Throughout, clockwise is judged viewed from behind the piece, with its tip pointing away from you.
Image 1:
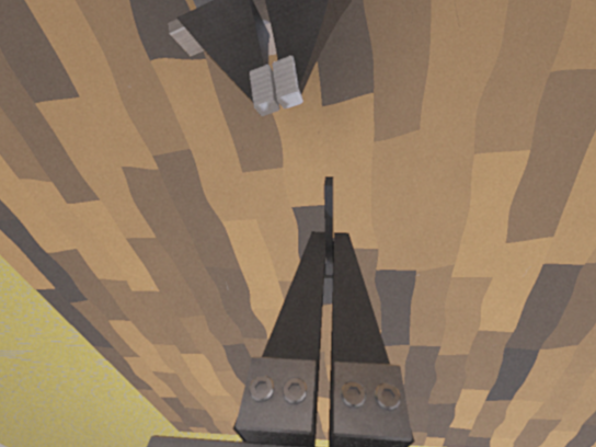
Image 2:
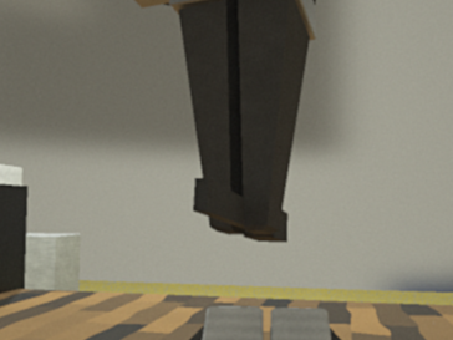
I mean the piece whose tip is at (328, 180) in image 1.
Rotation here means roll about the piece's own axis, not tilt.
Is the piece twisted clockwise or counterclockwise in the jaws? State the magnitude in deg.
2° counterclockwise
